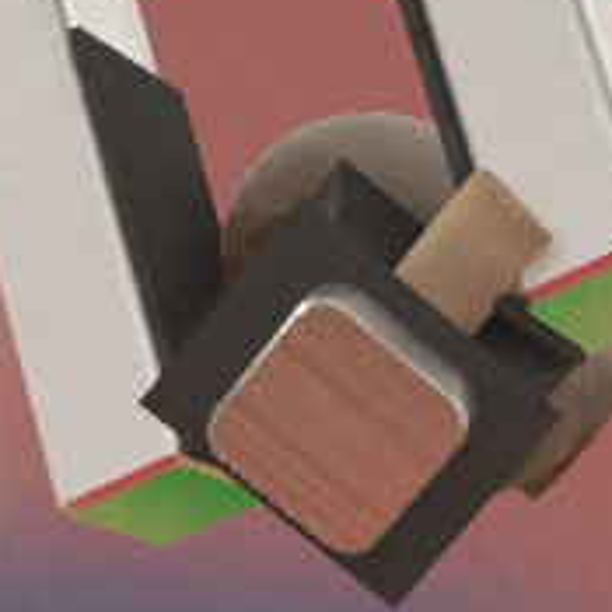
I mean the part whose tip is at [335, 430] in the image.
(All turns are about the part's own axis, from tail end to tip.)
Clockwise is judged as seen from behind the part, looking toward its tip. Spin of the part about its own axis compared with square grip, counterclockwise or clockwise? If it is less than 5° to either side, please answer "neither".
clockwise
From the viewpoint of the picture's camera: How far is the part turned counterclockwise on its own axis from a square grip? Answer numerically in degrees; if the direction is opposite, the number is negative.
23.7
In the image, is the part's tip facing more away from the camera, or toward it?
toward
